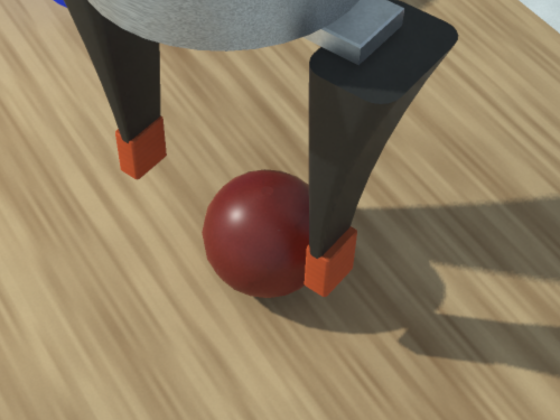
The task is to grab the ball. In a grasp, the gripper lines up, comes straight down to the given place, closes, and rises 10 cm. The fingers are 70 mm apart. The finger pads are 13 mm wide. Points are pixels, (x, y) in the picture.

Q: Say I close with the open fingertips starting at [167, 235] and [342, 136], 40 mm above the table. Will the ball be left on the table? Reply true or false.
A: true
